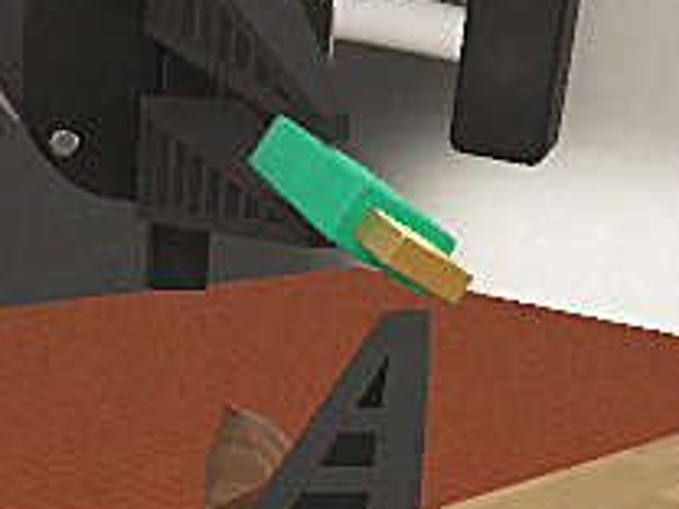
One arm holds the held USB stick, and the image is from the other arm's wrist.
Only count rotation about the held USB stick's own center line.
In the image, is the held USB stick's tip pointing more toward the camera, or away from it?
Toward

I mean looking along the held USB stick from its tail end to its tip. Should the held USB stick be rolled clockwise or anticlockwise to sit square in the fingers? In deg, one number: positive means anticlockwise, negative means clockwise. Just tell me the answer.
-29.2
